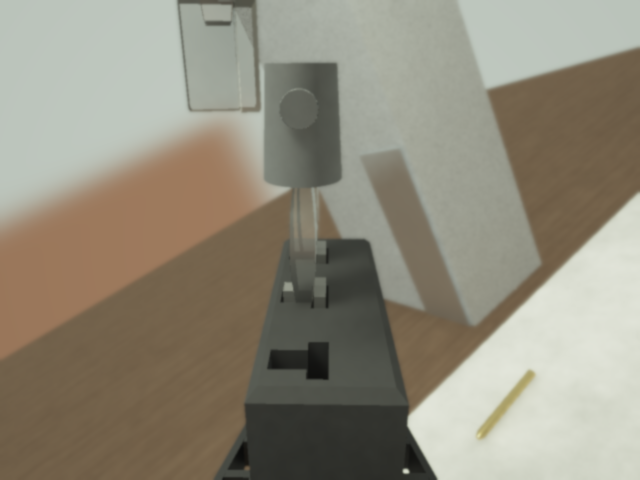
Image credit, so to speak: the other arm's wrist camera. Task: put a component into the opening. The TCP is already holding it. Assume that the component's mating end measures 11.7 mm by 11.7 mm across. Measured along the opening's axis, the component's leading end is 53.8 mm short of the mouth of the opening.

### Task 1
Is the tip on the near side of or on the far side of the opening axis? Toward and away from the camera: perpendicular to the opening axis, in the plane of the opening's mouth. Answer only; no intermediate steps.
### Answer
near side
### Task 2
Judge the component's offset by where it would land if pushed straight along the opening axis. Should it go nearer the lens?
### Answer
No
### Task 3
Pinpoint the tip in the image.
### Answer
(224, 110)
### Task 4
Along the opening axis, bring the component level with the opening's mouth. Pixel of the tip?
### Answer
(244, 367)
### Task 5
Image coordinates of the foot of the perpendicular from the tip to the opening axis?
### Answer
(292, 108)
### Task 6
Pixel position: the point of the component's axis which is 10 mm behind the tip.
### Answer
(219, 46)
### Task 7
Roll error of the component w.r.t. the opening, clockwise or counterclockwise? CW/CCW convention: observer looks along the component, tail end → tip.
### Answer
counterclockwise
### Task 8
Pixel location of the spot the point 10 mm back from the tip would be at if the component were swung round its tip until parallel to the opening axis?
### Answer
(219, 46)
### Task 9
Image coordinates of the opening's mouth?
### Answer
(298, 359)
